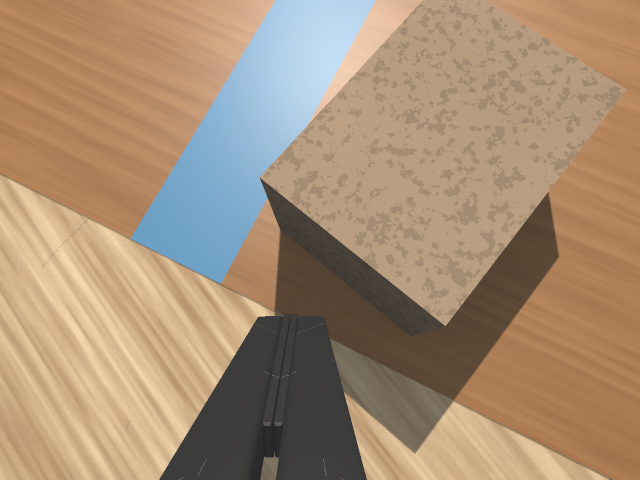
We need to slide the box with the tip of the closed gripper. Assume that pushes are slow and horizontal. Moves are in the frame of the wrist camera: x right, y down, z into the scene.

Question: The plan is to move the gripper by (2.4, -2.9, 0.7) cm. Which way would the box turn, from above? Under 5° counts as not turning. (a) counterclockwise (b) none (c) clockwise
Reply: b

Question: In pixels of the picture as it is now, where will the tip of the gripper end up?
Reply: (385, 212)

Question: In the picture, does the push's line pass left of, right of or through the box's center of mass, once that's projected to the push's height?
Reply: Through it

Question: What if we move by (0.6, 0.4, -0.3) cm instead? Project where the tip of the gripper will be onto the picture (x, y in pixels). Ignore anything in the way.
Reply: (316, 345)

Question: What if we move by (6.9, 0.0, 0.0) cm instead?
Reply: (565, 326)

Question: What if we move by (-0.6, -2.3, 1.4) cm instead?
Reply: (273, 233)
